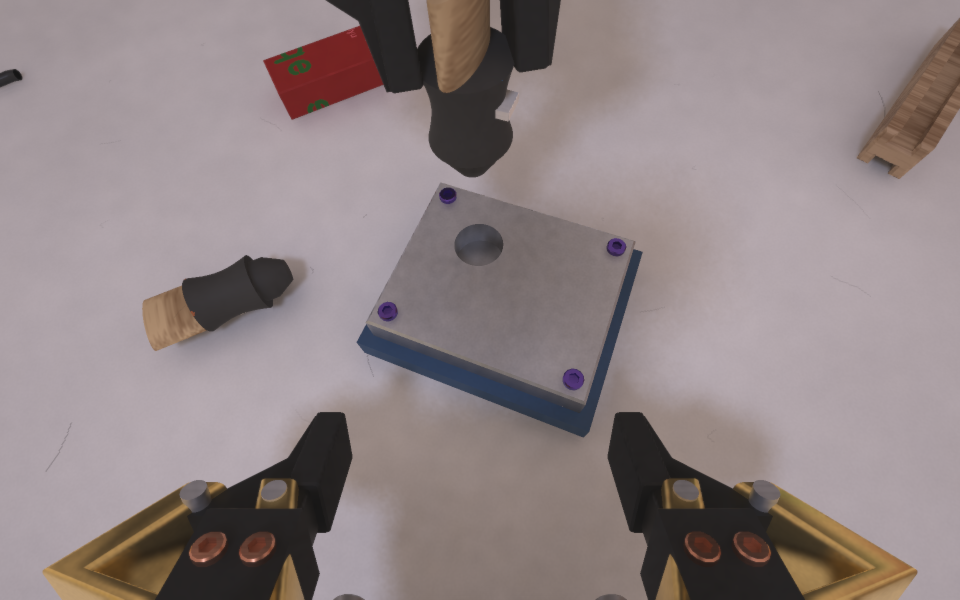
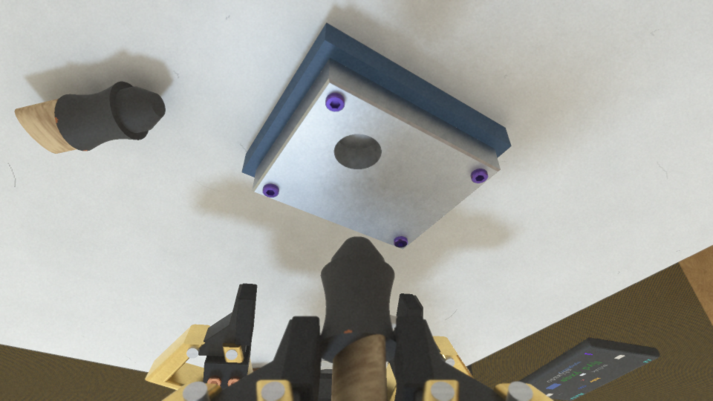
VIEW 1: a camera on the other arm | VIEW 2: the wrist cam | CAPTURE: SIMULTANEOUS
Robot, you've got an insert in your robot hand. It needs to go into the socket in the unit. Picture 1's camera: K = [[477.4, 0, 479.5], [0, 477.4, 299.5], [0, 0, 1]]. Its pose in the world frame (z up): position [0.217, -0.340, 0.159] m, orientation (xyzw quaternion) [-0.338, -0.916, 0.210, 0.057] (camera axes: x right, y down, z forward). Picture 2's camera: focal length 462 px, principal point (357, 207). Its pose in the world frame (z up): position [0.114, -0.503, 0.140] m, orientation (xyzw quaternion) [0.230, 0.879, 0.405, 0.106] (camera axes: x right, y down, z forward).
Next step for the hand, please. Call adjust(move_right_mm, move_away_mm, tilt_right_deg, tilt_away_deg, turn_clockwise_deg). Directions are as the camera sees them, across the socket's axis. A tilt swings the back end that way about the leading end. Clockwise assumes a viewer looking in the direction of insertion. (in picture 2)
adjust(0.0, 0.0, 0, 0, 0)
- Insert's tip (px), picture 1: (472, 165)
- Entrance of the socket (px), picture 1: (478, 244)
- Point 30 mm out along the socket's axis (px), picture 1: (474, 187)
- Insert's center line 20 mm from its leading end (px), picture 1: (468, 103)
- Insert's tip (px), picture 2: (357, 244)
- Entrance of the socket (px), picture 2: (357, 152)
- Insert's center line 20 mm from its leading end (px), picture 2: (357, 307)
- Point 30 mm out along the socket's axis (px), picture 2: (357, 220)
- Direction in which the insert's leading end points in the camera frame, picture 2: [0.00, -0.76, 0.65]
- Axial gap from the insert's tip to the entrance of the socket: 39.0 mm
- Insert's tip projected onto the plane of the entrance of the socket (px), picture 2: (357, 152)
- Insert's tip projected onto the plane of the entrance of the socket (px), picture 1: (478, 244)
